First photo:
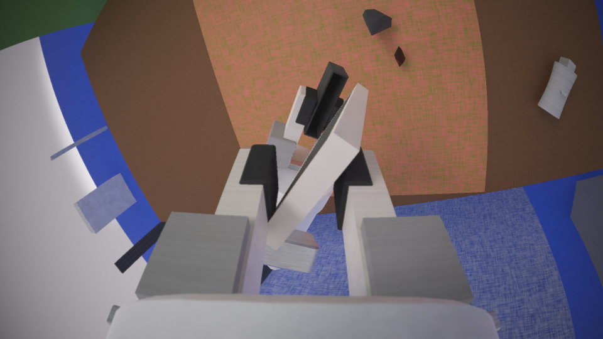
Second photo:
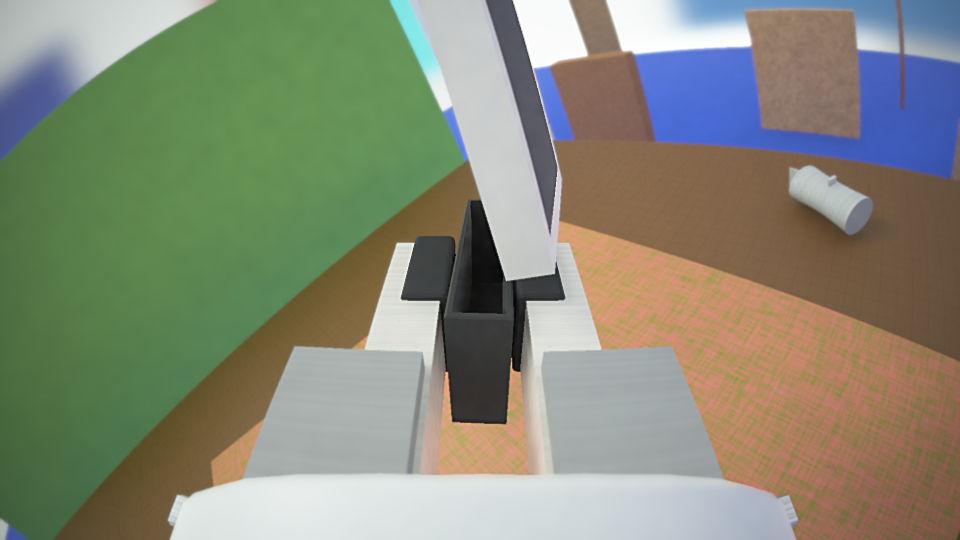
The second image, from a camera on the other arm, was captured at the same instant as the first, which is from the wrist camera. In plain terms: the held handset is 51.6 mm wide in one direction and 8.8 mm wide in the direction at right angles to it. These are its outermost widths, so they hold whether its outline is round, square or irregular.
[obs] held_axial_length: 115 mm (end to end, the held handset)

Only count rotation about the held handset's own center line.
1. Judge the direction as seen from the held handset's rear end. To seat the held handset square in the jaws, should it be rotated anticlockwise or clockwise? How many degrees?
anticlockwise, 31°
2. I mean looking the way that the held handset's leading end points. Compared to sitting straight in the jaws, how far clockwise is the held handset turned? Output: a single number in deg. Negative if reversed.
31
